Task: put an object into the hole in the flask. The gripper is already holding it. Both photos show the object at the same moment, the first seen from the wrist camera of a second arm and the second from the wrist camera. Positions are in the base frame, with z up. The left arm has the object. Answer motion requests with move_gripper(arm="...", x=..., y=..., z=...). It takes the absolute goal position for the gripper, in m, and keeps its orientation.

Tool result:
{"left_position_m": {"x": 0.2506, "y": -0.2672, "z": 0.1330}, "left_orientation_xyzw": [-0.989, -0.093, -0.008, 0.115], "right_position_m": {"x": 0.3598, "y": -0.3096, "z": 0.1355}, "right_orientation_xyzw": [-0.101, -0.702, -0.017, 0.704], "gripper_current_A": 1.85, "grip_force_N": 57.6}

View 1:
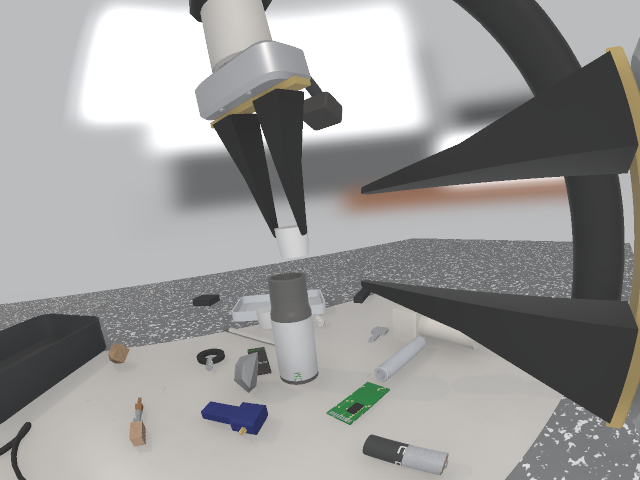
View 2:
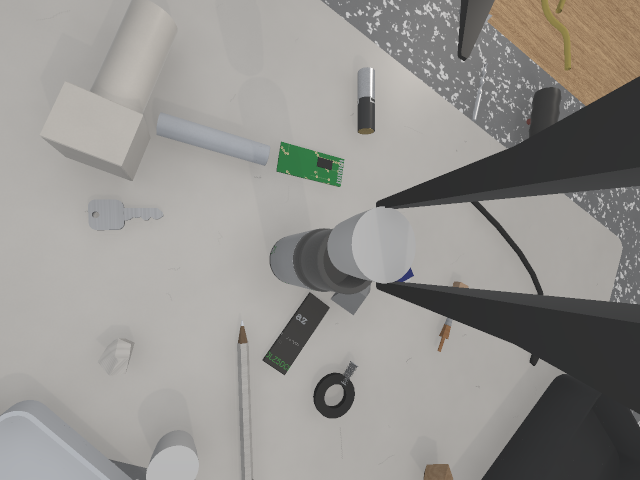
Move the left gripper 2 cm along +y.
move_gripper(arm="left", x=0.2506, y=-0.2472, z=0.1330)
